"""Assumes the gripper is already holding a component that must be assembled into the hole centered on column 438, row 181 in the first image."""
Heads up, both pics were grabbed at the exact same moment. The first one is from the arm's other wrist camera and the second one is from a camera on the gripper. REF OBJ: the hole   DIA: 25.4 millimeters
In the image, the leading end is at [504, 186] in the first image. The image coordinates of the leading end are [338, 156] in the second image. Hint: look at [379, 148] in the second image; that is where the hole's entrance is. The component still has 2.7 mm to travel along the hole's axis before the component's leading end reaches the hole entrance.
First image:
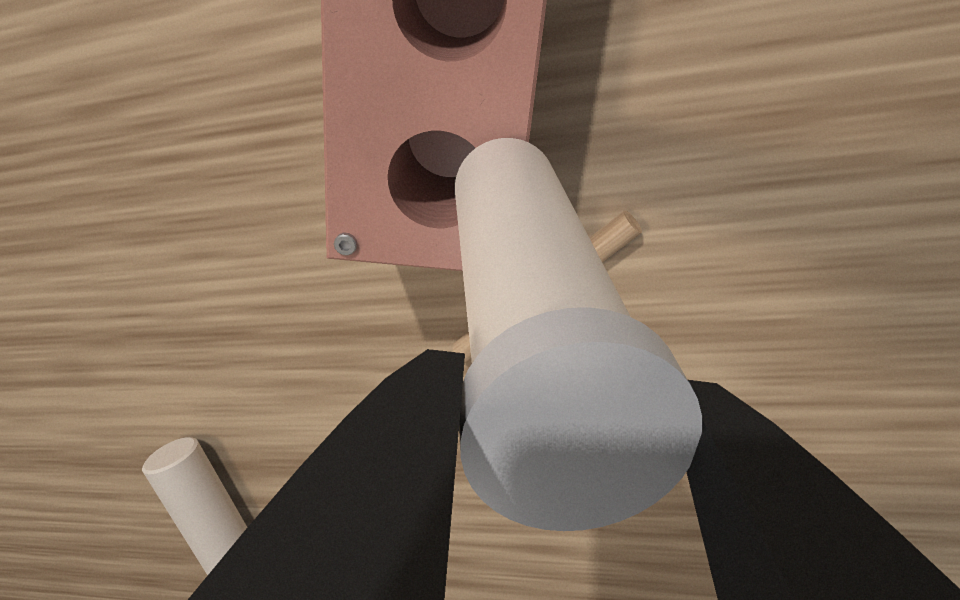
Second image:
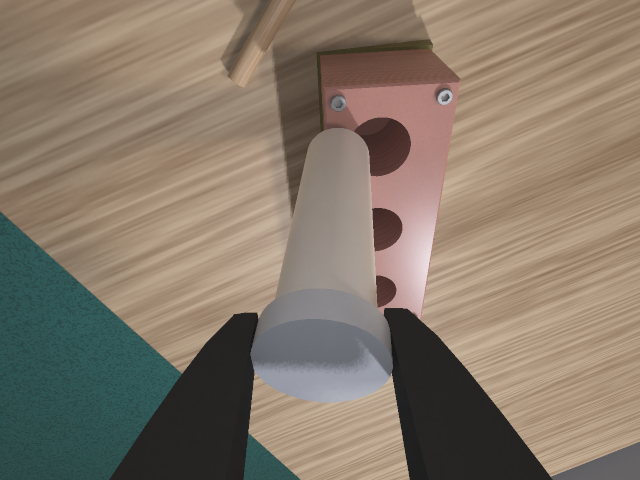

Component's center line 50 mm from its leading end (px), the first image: [532, 278]
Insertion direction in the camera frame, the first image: [0.03, -0.48, 0.88]
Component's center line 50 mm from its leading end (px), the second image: [331, 233]
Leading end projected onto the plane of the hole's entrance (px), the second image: [337, 153]
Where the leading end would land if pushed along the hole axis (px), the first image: [504, 182]

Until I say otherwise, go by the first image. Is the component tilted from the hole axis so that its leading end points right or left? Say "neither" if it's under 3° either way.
Left

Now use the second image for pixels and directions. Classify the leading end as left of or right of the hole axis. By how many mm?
Left, 16.5 mm

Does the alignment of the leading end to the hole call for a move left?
No
